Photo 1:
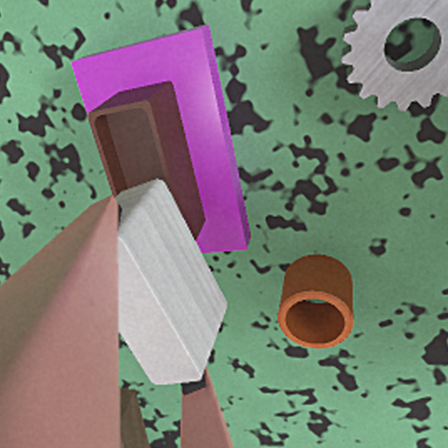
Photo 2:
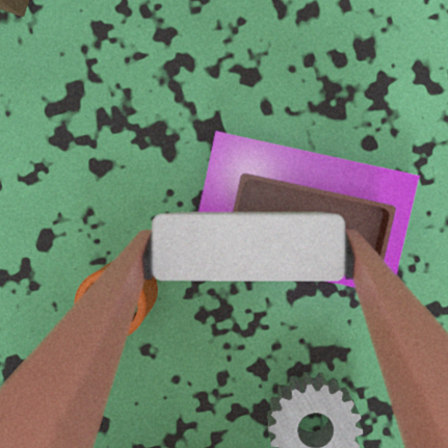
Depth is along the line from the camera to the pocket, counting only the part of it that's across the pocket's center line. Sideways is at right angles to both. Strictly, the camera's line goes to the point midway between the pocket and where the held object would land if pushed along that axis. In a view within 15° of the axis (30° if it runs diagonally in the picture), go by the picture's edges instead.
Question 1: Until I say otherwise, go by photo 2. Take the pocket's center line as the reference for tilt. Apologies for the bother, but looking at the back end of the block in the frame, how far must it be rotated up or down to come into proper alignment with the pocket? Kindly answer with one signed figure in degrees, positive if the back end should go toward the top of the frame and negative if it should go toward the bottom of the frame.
-3°
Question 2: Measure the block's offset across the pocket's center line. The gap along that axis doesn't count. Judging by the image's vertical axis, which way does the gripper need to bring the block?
Up
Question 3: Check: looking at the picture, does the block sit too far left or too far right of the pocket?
Too far left
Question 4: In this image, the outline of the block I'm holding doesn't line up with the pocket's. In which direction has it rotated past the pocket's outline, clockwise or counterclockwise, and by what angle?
Counterclockwise, 12°.
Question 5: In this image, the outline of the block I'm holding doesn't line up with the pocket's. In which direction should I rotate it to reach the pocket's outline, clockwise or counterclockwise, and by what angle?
Clockwise, 12°.
